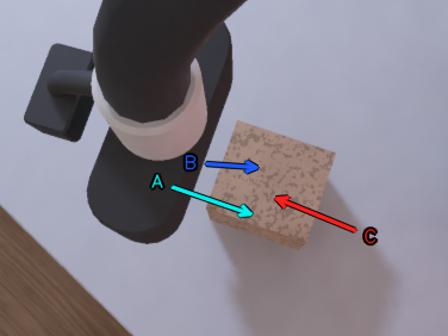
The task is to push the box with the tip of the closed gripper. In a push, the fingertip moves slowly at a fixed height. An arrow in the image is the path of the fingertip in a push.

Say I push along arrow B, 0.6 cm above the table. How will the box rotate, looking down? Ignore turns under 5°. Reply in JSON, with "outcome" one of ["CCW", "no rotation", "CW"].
{"outcome": "CW"}
